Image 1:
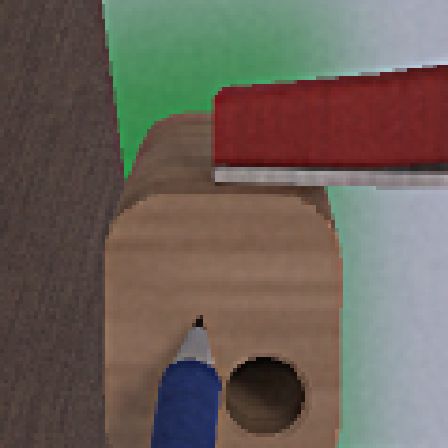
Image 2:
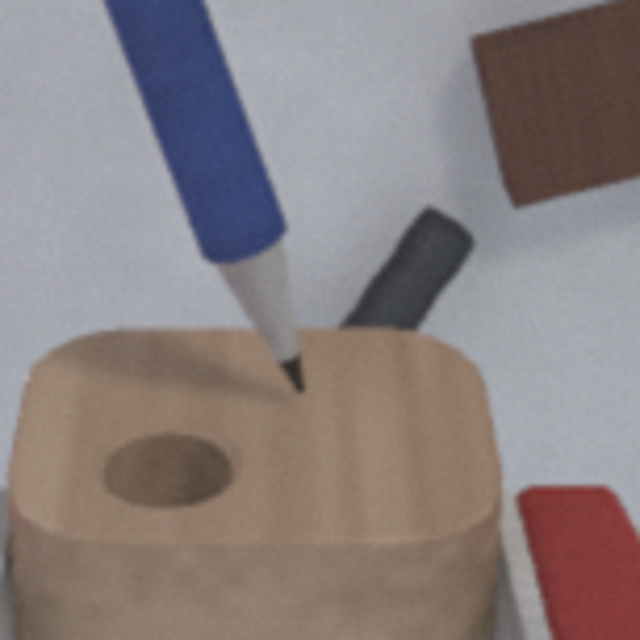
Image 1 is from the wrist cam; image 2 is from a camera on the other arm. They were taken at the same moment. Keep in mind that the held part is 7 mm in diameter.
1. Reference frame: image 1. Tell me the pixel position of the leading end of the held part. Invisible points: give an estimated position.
[199, 318]
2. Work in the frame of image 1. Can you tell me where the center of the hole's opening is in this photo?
[264, 398]
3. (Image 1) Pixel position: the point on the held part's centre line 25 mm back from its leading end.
[182, 446]
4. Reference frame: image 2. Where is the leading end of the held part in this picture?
[301, 390]
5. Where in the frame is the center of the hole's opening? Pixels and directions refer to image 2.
[167, 462]
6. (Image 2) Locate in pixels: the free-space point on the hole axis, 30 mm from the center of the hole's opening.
[160, 98]
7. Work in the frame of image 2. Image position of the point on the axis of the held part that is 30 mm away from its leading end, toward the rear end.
[172, 49]
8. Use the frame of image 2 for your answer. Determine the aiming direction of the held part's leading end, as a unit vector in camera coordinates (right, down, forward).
[0.32, 0.90, 0.30]
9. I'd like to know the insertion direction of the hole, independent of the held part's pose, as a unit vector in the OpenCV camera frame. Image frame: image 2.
[0.00, 0.93, 0.37]
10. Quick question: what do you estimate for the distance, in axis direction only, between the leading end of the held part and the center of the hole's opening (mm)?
1.3 mm
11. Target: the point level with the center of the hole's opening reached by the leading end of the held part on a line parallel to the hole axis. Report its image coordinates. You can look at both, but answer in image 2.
[300, 404]
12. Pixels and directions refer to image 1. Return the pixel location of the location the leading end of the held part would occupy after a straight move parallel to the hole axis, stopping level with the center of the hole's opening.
[200, 315]
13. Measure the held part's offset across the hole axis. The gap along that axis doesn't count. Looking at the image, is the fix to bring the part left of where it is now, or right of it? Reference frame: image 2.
The fix is to bring it left.
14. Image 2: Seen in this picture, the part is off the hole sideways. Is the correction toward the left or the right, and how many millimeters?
Toward the left, 10.2 mm
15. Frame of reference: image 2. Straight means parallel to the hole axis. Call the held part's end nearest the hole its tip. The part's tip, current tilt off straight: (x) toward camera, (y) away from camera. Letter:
x
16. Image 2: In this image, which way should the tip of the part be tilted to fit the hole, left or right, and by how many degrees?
Left, 19 degrees
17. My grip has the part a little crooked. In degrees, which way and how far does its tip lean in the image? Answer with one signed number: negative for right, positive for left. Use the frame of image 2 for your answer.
-19°
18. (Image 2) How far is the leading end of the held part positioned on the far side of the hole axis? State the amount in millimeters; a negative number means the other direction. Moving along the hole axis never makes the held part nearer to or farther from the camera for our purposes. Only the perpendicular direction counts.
+7.6
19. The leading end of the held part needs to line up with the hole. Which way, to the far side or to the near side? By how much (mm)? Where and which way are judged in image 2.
near side, 7.6 mm
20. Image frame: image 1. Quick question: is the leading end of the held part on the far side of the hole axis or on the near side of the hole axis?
near side
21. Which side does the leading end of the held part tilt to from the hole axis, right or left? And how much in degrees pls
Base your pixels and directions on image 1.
right, 3°
